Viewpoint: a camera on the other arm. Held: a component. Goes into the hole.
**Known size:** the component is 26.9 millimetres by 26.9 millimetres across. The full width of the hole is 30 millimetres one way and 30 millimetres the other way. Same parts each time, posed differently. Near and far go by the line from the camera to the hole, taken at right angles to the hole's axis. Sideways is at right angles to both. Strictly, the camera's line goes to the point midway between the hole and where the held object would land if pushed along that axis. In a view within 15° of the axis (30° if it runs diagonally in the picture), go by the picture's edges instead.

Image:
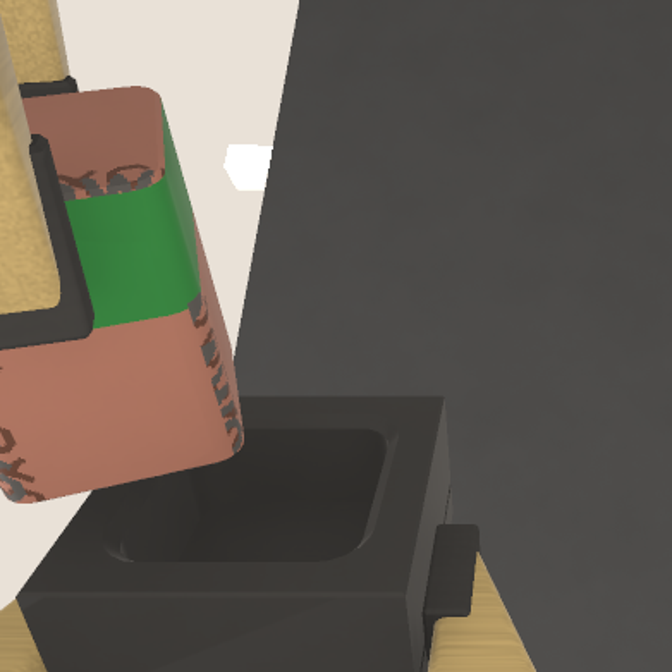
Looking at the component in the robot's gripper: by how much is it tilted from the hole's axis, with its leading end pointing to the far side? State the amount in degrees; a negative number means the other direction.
+8.1
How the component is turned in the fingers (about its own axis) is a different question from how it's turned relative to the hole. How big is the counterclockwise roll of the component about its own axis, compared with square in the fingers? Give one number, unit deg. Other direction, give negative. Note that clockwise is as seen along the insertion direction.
-2.1
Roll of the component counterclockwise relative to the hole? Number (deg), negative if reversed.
+19.5
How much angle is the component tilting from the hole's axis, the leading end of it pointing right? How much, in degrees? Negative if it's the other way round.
+3.6
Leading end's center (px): (129, 414)
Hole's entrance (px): (262, 478)
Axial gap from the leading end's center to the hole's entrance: 10.1 mm

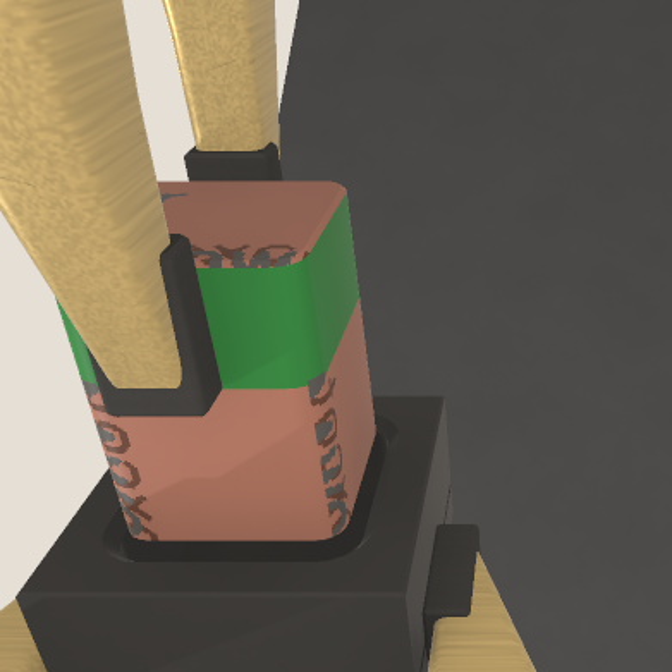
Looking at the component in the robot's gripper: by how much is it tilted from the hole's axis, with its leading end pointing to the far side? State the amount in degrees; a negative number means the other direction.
0.0
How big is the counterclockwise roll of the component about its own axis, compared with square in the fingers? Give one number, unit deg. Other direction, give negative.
0.0
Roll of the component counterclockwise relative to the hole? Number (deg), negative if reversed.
0.0
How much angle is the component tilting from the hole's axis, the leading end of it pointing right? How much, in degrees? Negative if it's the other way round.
0.0
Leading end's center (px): (262, 478)
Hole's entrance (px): (262, 478)
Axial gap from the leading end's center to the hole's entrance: 0.2 mm

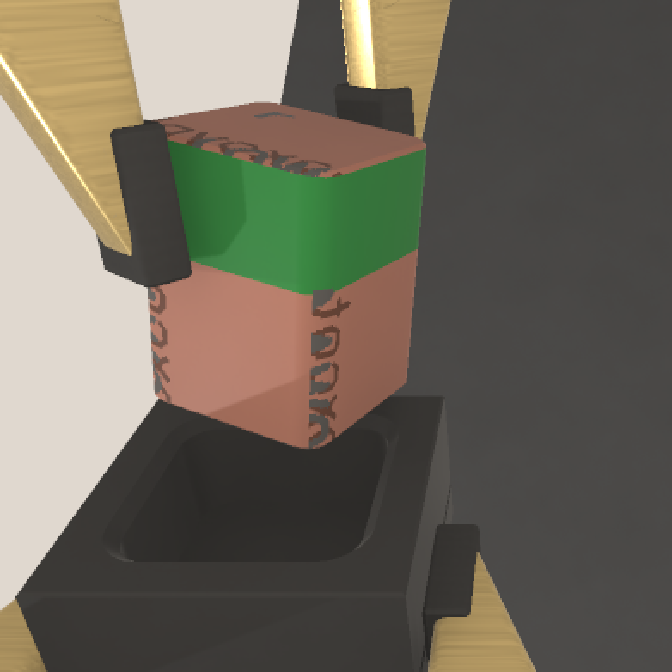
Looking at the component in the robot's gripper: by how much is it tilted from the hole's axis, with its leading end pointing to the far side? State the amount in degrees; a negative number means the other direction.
-0.1
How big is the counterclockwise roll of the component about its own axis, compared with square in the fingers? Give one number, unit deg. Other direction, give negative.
+18.6
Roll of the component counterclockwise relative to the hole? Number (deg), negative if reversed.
-20.8
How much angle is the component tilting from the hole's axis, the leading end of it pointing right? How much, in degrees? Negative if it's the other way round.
-9.3
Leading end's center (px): (287, 387)
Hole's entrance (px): (262, 478)
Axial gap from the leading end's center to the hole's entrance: 5.5 mm

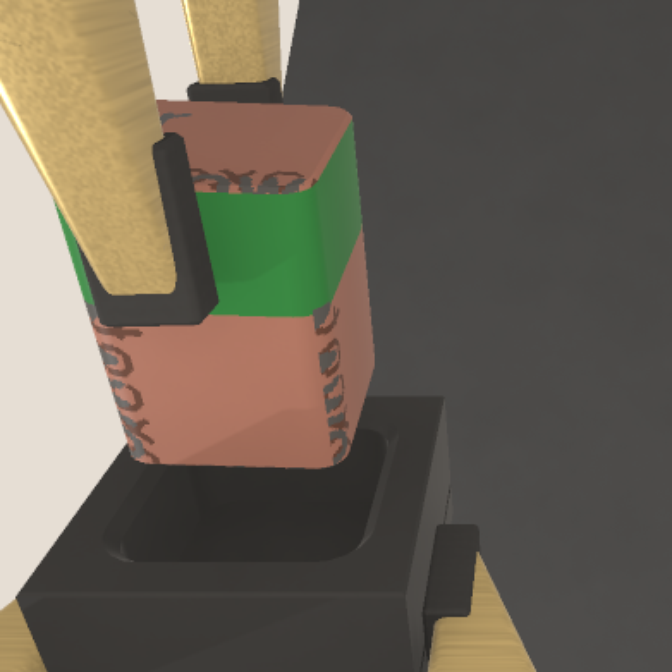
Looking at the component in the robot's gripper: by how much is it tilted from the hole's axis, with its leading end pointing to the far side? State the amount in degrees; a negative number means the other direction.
+4.7
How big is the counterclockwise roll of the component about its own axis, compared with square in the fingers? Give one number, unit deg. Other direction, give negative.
+0.2
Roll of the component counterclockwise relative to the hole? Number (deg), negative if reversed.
0.0
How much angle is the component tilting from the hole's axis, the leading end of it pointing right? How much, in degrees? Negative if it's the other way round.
-0.4
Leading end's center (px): (262, 405)
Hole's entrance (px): (262, 478)
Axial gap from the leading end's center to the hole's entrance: 8.0 mm

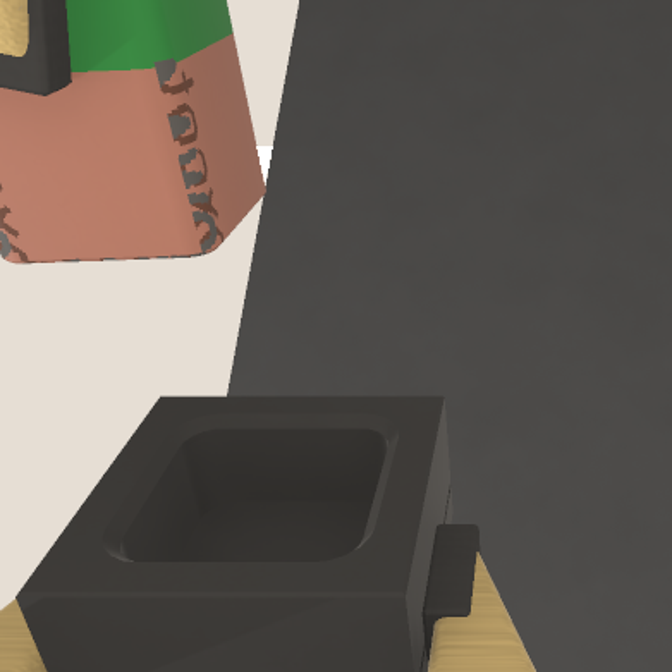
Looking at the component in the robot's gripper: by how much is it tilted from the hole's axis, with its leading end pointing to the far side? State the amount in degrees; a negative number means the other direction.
-1.3
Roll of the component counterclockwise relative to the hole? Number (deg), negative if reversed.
0.0
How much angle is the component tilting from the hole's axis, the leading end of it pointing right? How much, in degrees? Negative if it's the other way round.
+1.8
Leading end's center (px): (145, 224)
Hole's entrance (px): (262, 478)
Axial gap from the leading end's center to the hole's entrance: 29.0 mm

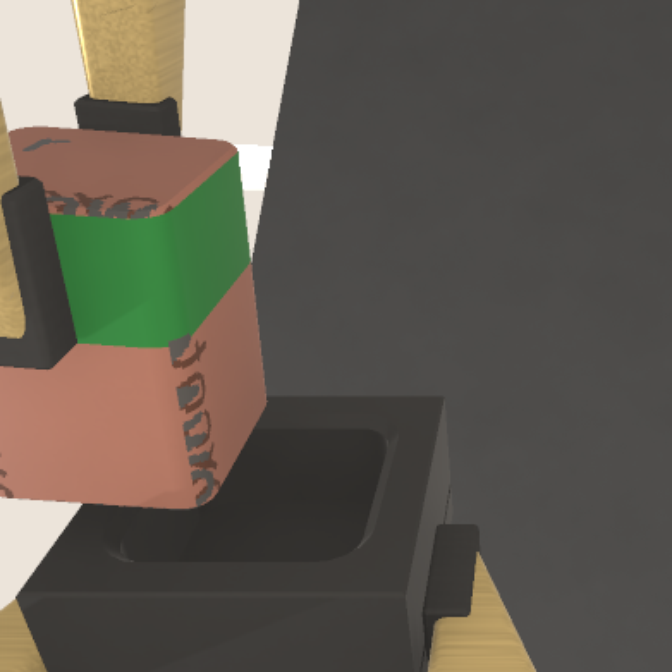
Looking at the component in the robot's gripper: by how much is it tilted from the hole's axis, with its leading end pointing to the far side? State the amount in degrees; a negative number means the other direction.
+1.7
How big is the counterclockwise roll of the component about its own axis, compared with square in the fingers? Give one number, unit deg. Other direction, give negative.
0.0
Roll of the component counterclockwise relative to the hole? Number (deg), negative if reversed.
-1.3
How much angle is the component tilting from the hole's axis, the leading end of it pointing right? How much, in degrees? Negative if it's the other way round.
-3.6
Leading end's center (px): (139, 442)
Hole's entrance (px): (262, 478)
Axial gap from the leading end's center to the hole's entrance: 6.3 mm
